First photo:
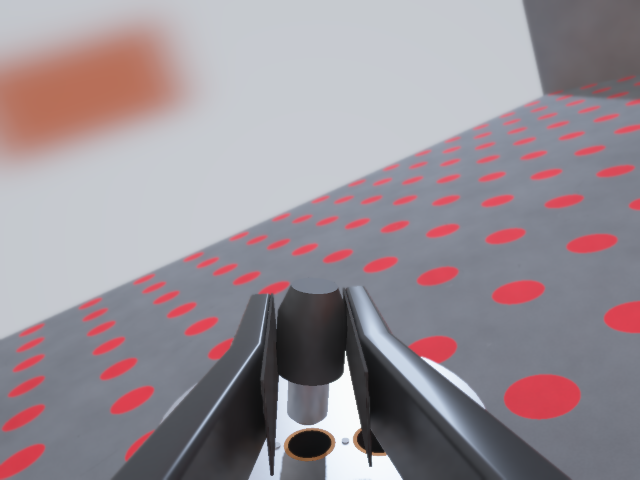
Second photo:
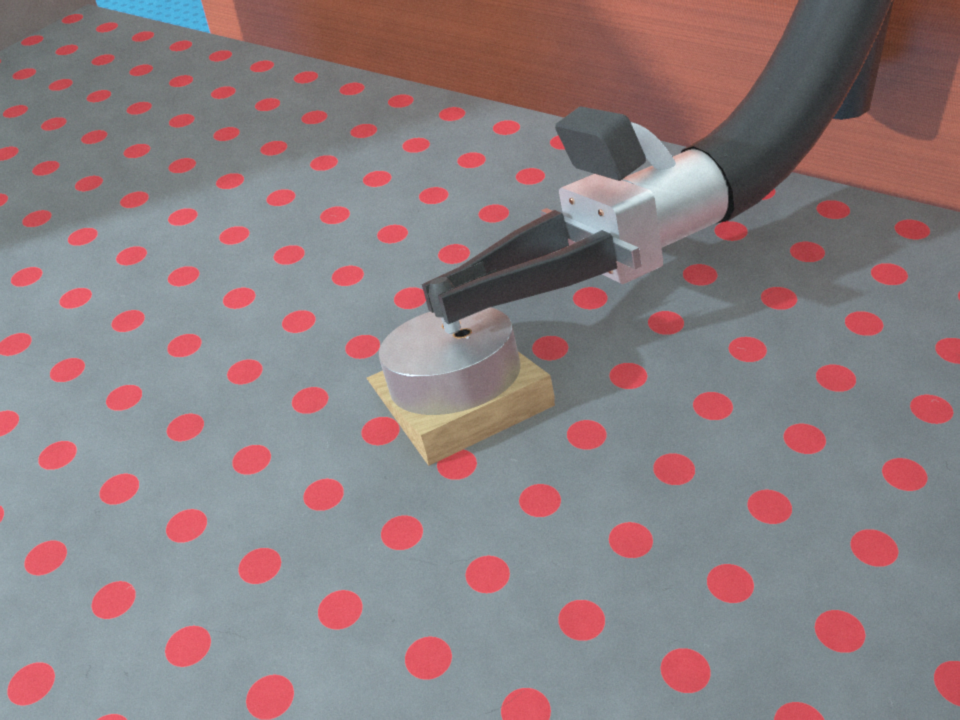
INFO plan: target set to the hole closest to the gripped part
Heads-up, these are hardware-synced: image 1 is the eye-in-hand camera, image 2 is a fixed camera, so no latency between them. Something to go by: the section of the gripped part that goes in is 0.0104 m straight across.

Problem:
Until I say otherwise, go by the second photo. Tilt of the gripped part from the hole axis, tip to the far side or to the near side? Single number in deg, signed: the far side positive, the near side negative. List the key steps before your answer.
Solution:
Tip at (453, 331)
30 mm back along its center line: (441, 288)
If it were straight, that would be at (443, 290)
The difference has a component of 2.4 px to the far side
At about 0.67 px/mm, that's 2.4 / 0.67 = 3.6 mm
Its tail end leans asin(3.6 / 30) = 7° that way, so its tip points to the near side
Answer: -7
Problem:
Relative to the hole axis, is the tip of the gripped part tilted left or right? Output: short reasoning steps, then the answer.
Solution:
Tip at (453, 331)
30 mm back along its center line: (441, 288)
If it were straight, that would be at (443, 290)
The difference has a component of 1.8 px left
At about 1.59 px/mm, that's 1.8 / 1.59 = 1.1 mm
Its tail end leans asin(1.1 / 30) = 2° that way, so its tip points right
Answer: Right
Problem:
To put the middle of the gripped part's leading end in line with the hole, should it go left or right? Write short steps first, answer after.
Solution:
Tip at (453, 331), hole at (462, 333)
Gap along the axis ≈ 3.9 mm
Pushed straight in, it lands at (455, 336)
Its miss has a component of 7.8 px left
Scale that way ≈ 1.55 px/mm
Offset = 7.8 / 1.55 = 5.0 mm
Answer: Right
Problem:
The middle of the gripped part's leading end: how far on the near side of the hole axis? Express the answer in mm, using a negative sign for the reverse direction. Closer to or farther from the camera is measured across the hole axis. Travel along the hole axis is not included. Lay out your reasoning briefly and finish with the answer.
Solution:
The second photo: tip at (453, 331), hole at (462, 333)
The first photo: tip at (306, 416), hole at (309, 443)
Let g be the gap along the axis, d the offset away from the second photo's camera, and s the offset to the right in the second photo
s ≈ -5.0 mm
In the second photo it looks 2.4 mm out along the axis: 0.89 g + 0.46 d = 2.4
In the first photo it looks -0.2 mm across the axis (right is positive): 0.92 d - 0.38 s = -0.2
Solving: g = 3.9 mm, d = -2.3 mm
Answer: 2.3
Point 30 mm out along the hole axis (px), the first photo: (300, 332)
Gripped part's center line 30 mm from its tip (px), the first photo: (313, 307)
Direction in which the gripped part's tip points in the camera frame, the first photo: [-0.06, 0.96, 0.26]
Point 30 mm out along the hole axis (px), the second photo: (452, 292)
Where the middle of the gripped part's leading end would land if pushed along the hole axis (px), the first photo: (308, 430)
